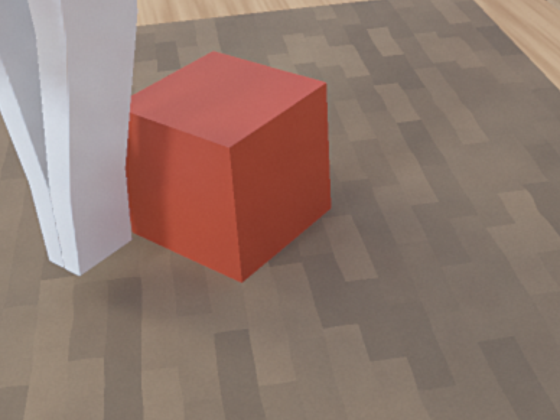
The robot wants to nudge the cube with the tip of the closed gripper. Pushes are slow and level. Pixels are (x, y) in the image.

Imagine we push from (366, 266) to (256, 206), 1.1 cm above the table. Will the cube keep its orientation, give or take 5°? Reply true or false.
true

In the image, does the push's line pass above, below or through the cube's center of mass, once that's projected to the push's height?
Through it

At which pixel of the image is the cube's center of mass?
(226, 159)

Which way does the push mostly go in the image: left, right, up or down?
left
